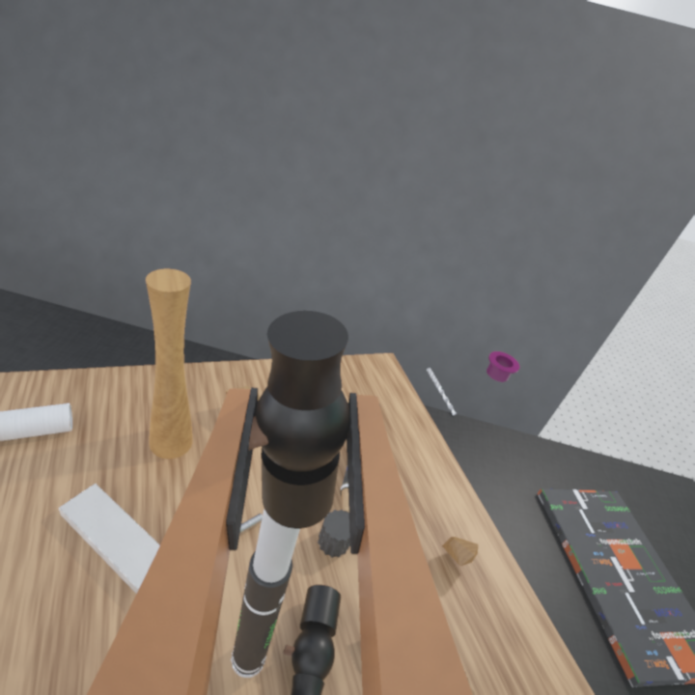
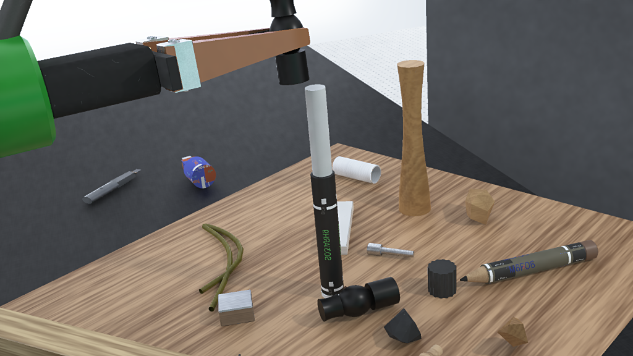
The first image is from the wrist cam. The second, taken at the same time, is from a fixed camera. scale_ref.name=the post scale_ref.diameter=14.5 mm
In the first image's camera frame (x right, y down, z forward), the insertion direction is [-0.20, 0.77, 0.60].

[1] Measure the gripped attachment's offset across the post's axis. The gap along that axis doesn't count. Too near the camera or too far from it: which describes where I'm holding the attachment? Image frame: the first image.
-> Too near the camera.
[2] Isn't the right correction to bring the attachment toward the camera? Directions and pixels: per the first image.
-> No
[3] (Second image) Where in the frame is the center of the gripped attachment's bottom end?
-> (294, 81)
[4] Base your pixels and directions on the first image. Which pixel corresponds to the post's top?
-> (294, 467)
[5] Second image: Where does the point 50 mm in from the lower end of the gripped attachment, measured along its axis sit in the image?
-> (282, 7)
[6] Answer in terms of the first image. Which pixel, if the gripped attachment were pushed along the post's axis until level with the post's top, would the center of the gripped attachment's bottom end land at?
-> (294, 510)
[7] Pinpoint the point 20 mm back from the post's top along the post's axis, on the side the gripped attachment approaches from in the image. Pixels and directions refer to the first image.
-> (304, 426)
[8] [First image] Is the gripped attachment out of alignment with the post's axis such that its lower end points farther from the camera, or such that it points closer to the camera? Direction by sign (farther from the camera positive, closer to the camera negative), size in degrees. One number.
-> 1
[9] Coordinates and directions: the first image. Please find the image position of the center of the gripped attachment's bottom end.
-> (298, 495)
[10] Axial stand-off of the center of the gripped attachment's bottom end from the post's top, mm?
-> 8 mm
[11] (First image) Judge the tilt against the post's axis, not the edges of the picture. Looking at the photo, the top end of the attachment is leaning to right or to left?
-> left
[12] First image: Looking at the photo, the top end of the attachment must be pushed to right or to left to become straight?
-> right
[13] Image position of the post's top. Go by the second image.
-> (314, 87)
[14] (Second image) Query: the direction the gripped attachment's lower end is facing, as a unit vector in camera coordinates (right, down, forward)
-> [0.14, 0.94, 0.32]
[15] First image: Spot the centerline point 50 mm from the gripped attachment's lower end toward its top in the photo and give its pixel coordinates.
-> (306, 367)
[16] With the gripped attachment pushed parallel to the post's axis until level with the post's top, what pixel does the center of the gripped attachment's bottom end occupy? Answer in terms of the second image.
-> (295, 92)
